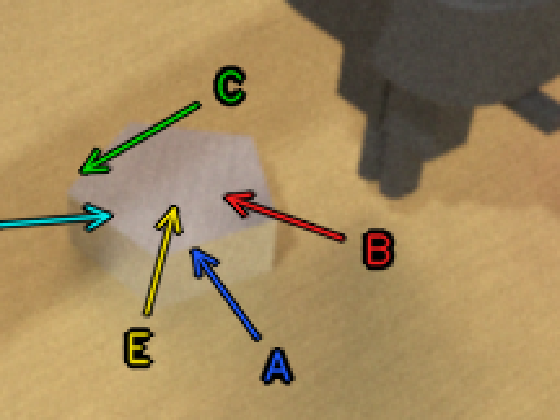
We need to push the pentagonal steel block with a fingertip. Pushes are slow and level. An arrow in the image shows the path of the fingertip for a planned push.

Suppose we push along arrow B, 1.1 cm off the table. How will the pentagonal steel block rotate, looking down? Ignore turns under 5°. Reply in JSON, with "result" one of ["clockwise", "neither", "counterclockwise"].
{"result": "counterclockwise"}

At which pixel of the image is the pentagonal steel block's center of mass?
(175, 209)

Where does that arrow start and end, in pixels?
From (342, 238) to (228, 197)
